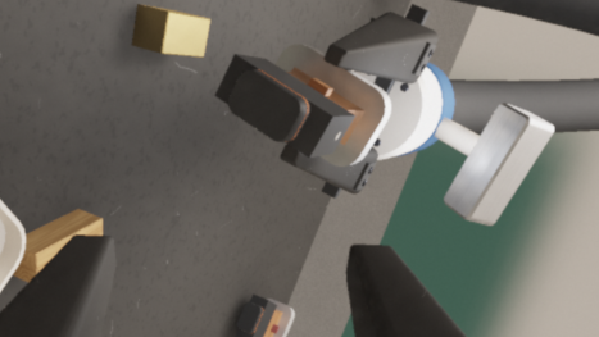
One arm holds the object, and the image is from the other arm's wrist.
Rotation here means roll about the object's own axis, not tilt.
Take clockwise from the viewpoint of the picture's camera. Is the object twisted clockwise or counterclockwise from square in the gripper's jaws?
Clockwise

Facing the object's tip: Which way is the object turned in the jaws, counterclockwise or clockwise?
Clockwise

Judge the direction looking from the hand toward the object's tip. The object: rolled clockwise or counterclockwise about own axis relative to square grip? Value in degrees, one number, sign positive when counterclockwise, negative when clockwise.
+5
